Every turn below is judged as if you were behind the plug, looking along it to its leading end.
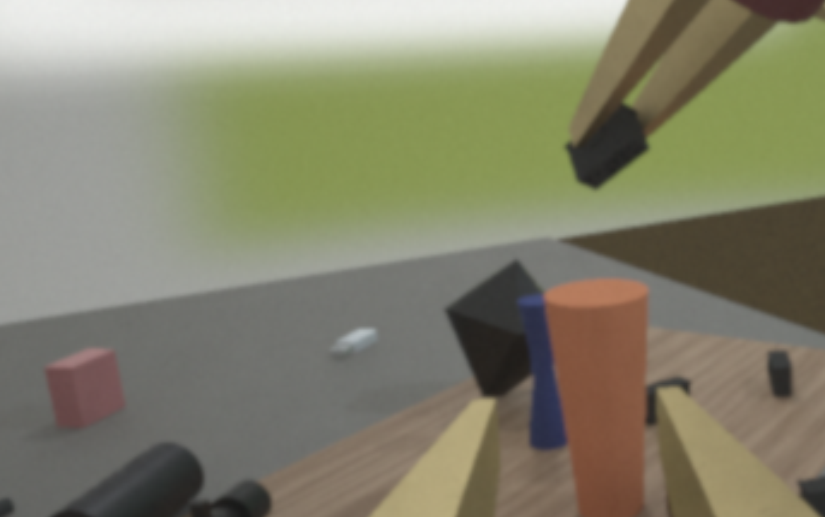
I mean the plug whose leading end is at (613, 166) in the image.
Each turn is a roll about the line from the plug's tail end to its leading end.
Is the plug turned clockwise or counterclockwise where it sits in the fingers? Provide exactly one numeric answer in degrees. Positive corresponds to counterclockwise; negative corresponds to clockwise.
17.8
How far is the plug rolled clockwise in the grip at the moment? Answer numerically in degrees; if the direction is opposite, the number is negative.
-17.8
